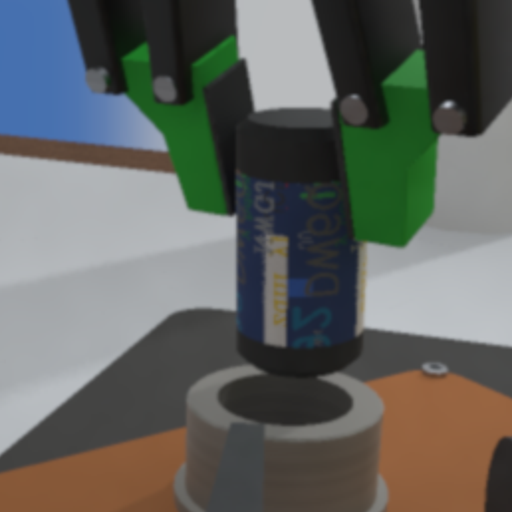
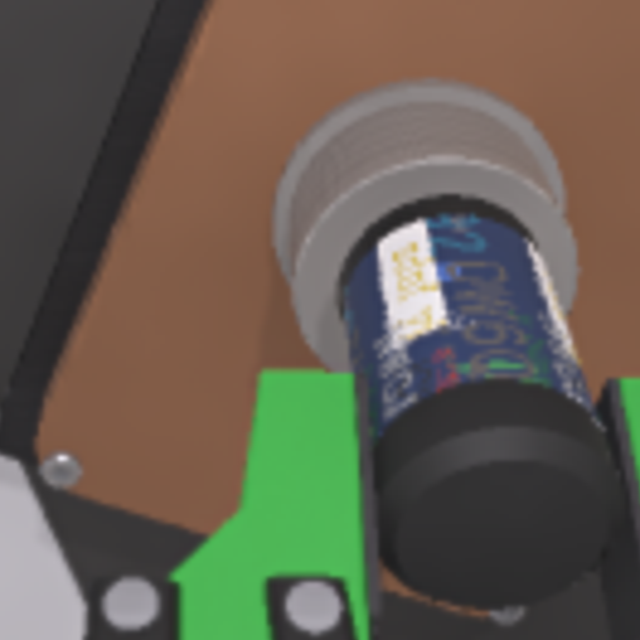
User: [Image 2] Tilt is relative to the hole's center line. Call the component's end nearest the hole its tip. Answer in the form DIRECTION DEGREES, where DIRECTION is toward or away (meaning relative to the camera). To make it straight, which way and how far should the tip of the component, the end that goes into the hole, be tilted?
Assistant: away 3
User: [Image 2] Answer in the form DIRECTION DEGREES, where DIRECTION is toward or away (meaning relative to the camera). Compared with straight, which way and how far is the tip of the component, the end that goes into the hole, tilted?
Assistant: toward 3
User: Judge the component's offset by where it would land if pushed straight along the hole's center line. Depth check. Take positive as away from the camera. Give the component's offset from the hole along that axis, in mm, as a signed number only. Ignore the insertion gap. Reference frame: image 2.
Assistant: -5.9
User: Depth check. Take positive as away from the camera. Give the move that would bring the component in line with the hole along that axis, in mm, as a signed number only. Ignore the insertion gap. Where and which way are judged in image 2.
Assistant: +5.9
